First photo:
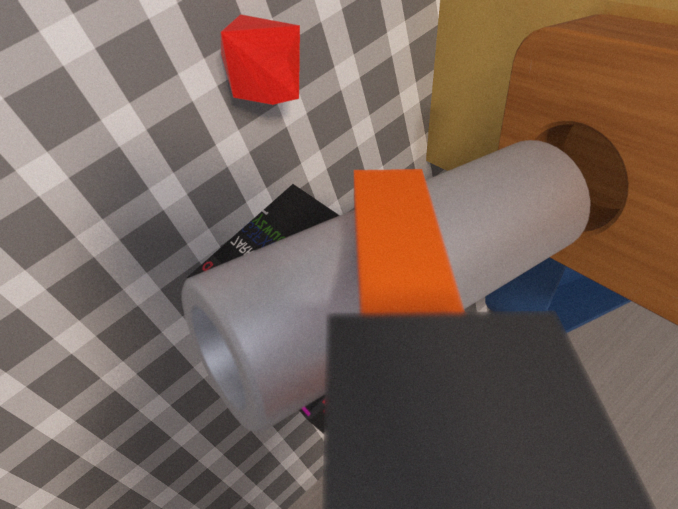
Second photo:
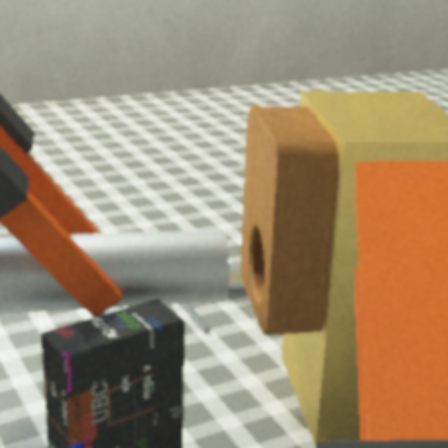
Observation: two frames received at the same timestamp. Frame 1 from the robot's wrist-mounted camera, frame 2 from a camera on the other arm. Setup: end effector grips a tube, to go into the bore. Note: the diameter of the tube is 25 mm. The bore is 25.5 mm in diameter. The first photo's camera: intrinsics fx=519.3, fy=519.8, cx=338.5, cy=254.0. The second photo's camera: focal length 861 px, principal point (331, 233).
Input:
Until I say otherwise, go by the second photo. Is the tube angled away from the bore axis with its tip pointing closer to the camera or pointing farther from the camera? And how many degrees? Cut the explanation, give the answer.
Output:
0.2 degrees farther
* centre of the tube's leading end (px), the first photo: (535, 197)
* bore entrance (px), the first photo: (567, 181)
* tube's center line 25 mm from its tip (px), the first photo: (456, 237)
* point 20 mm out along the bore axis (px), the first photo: (511, 209)
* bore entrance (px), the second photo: (256, 263)
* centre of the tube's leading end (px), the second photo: (223, 265)
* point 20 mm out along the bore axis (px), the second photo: (200, 266)
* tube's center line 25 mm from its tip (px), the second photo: (150, 268)
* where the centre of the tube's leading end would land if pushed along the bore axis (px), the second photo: (256, 263)
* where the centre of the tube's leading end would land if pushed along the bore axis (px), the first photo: (567, 181)
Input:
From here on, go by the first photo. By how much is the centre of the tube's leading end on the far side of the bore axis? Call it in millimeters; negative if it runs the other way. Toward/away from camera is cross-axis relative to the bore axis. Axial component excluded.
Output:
0.1
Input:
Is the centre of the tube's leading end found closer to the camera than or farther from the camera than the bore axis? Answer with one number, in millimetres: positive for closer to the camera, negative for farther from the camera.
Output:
-0.1
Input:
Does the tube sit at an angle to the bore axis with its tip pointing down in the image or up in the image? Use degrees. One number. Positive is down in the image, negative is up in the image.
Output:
-0.2
